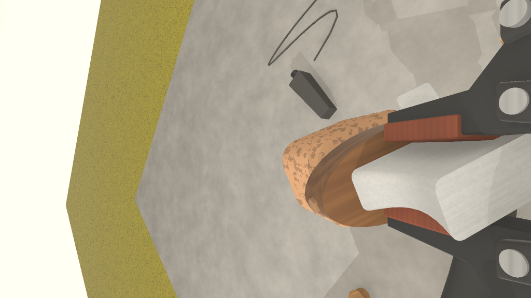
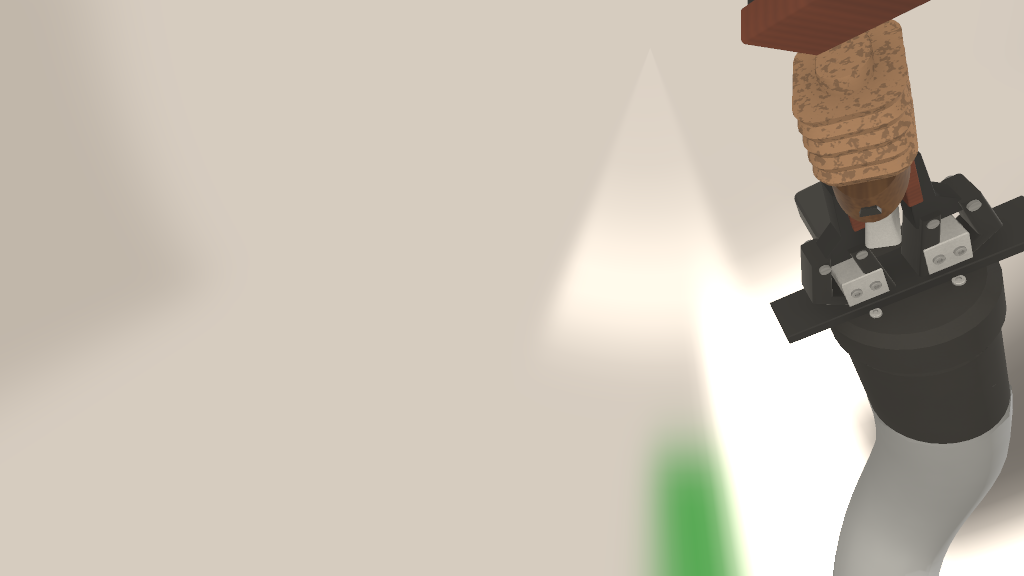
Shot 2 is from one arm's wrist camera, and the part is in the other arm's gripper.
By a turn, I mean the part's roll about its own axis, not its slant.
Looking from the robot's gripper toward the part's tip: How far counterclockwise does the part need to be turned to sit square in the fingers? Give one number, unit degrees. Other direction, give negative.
-22.5

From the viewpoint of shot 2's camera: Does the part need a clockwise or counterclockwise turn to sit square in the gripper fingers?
Counterclockwise

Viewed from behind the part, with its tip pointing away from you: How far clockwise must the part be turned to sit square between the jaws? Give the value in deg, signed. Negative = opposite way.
22.5
